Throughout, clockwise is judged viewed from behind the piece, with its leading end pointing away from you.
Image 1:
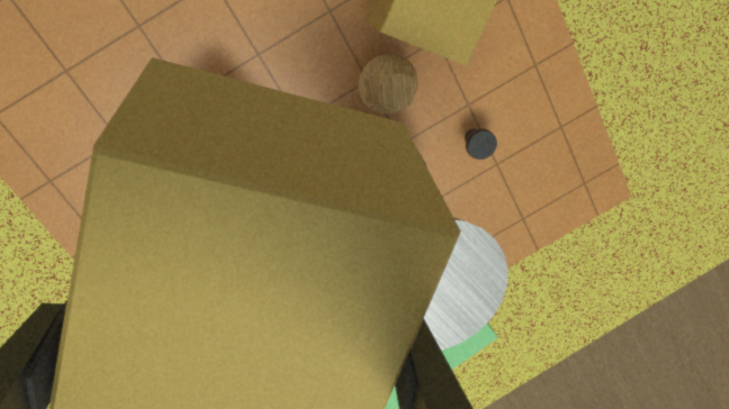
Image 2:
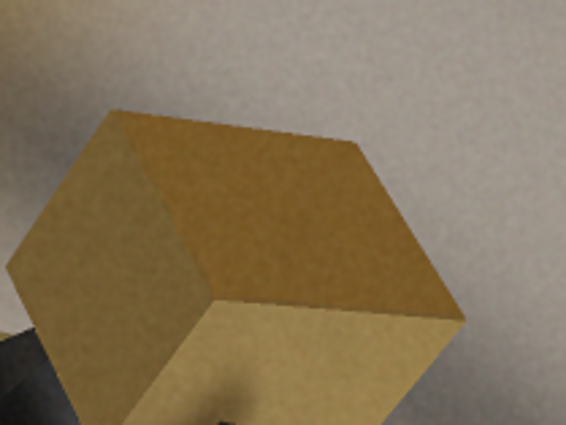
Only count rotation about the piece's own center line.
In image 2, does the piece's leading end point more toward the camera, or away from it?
Toward

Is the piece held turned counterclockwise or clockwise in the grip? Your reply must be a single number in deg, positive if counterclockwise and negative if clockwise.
-13

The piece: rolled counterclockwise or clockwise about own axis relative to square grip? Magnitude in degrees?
Clockwise, 13°

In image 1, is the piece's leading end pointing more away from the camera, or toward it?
Away
